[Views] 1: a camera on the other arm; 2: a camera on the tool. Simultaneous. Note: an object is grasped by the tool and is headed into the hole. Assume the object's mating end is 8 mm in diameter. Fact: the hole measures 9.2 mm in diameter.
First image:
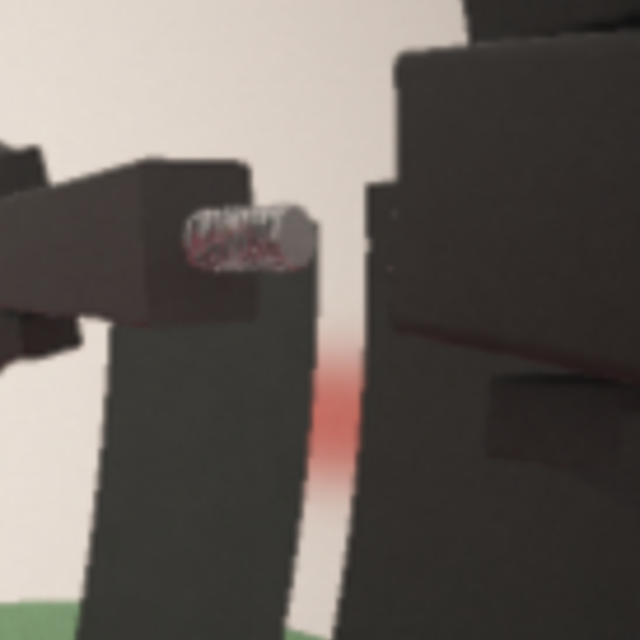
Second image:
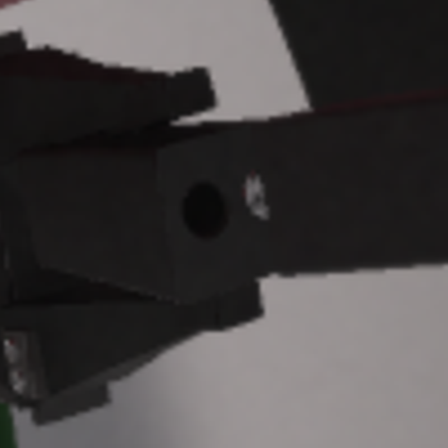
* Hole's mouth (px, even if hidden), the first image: (444,210)
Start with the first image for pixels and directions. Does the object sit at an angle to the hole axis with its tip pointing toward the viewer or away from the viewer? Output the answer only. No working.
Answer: Away
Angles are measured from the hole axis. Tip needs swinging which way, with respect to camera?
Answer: Toward the camera.
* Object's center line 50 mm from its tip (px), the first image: (66,250)
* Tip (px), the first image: (296,235)
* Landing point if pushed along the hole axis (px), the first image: (430,249)
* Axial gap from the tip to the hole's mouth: 21.8 mm
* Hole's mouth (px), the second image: (206,208)
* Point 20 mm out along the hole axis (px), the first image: (320,202)
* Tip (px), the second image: (263,192)
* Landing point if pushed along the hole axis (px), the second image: (192,188)
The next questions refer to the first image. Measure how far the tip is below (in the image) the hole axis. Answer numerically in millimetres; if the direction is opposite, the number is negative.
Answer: +4.1
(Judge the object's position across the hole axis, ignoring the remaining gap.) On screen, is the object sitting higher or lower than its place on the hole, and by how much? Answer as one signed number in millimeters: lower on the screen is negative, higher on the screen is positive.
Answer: -4.1 mm
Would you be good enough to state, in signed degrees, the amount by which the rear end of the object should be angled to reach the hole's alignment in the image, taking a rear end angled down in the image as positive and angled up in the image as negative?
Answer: -6°
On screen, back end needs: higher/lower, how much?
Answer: Higher, 6°
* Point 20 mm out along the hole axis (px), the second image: (270,214)
